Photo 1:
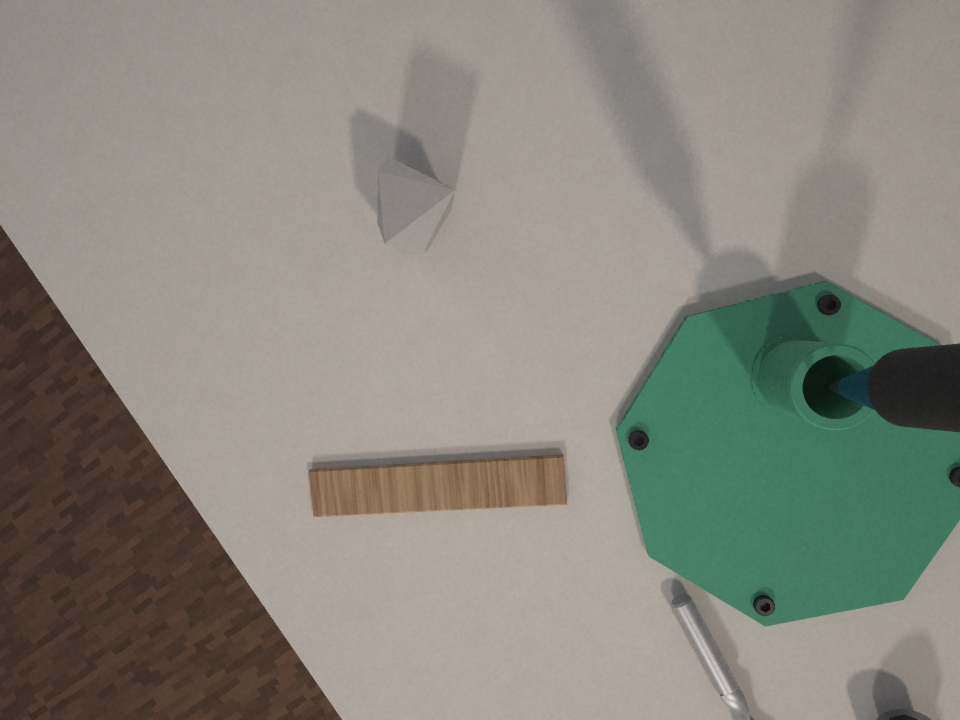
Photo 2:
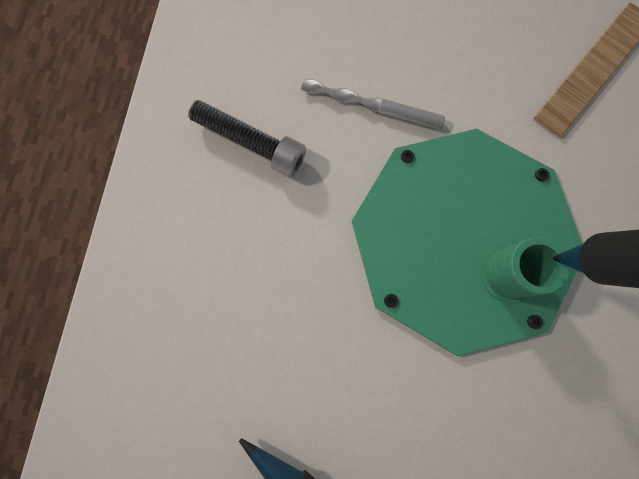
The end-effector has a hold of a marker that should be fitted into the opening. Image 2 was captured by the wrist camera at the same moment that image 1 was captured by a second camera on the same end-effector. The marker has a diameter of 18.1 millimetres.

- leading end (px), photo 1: [831, 387]
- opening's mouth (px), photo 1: [836, 387]
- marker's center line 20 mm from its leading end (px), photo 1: [875, 387]
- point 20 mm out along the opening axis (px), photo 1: [870, 395]
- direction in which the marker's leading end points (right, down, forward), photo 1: [0.01, 0.04, 1.00]
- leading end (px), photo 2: [555, 258]
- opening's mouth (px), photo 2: [540, 265]
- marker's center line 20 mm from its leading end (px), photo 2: [584, 258]
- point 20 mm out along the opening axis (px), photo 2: [567, 258]
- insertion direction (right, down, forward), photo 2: [0.00, 0.19, 0.98]
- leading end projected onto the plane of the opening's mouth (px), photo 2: [547, 260]
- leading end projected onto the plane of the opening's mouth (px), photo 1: [822, 385]
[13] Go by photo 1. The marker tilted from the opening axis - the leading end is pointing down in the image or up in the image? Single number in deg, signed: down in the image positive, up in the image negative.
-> 7
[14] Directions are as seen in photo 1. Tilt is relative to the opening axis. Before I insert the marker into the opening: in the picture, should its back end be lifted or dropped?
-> Dropped
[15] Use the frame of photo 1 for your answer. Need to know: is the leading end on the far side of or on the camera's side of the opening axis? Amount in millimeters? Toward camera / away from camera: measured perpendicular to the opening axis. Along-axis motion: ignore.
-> 4 mm to the camera's side
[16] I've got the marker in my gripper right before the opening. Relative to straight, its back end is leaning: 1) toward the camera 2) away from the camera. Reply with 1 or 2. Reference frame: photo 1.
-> 2
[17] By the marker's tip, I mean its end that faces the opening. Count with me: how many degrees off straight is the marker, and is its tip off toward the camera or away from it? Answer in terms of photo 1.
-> 5 degrees, toward the camera.
